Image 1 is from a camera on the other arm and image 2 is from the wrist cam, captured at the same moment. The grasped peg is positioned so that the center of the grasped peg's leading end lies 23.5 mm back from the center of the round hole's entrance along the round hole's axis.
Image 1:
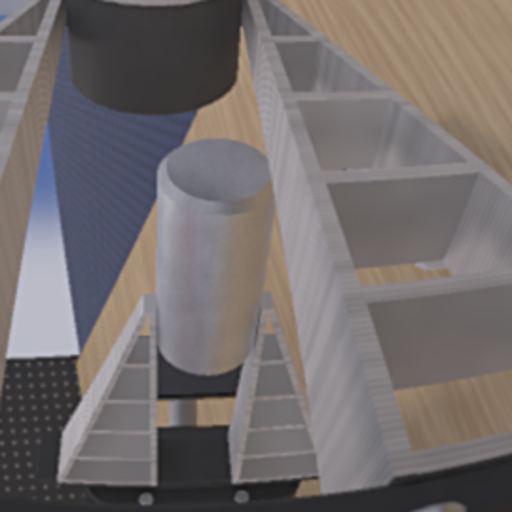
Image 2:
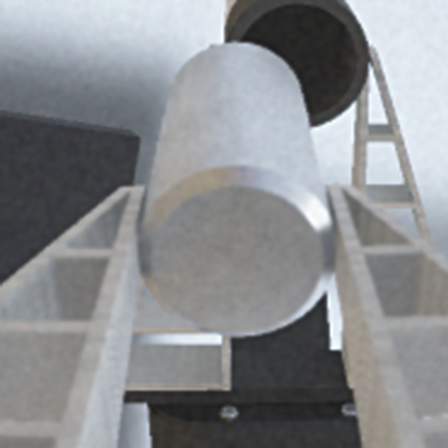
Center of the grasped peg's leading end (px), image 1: [219, 167]
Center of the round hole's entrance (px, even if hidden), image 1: [154, 71]
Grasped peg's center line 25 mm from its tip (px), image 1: [213, 248]
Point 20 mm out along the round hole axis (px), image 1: [154, 151]
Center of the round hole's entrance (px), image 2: [297, 62]
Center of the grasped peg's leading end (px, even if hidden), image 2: [235, 104]
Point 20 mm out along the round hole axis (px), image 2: [304, 90]
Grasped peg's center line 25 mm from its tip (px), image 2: [235, 153]
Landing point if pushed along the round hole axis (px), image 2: [234, 69]
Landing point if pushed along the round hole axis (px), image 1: [225, 74]
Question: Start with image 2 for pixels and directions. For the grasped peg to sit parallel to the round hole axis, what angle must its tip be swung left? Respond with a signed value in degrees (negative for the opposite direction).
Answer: 0
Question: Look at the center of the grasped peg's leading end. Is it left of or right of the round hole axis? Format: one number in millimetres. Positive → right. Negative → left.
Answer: -14.3
